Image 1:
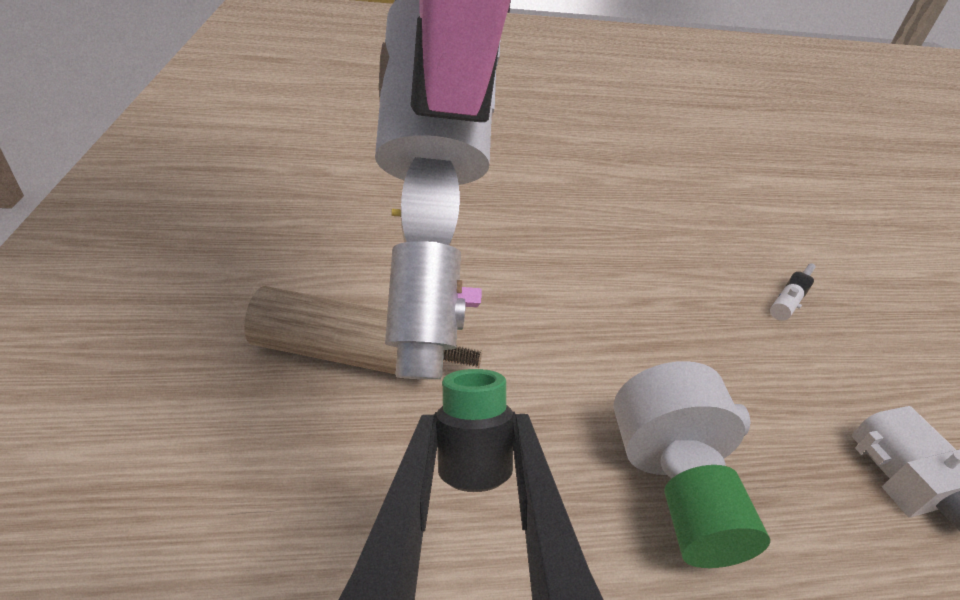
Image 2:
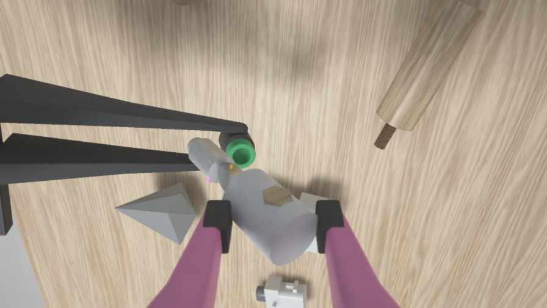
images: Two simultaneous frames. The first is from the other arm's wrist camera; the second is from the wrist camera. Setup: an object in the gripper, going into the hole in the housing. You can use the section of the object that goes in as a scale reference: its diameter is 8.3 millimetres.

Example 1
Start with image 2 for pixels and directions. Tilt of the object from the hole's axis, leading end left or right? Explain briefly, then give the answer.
Leading end at [195, 144]
50 mm back along its center line: [259, 205]
If it were straight, that would be at [209, 205]
The difference has a component of 47.2 px right
At about 2.8 px/mm, that's 47.2 / 2.8 = 16.9 mm
Its rear end leans asin(16.9 / 50) = 20° that way, so its leading end points left
=> left
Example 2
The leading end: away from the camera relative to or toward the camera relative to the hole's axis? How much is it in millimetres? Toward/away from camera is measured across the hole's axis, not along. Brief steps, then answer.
Image 2: leading end at [195, 144], hole at [242, 156]
Image 1: leading end at [418, 378], hole at [474, 378]
Let g be the gap along the axis, d the offset away from image 2's camera, and s the offset to the right in image 2
s ≈ -19.5 mm
In image 2 it looks -13.8 mm out along the axis: 0.49 g + 0.87 d + 0.09 s = -13.8
In image 1 it looks 0.3 mm out along the axis: 0.94 g + 0.13 d + 0.31 s = 0.3
Solving: g = 9.4 mm, d = -19.1 mm
=> toward, 19.1 mm
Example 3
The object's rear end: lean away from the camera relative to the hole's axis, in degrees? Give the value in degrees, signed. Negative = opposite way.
13
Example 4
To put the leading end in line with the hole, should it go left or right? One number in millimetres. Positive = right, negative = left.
19.5
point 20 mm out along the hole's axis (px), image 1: [472, 292]
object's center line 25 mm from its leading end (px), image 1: [427, 243]
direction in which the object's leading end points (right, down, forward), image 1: [-0.04, 0.98, -0.20]
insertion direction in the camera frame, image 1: [0.01, 0.98, 0.20]
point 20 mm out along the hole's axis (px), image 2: [250, 175]
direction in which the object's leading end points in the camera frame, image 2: [-0.62, -0.47, 0.63]
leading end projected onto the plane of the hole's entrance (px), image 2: [193, 136]
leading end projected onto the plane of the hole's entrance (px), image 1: [420, 427]
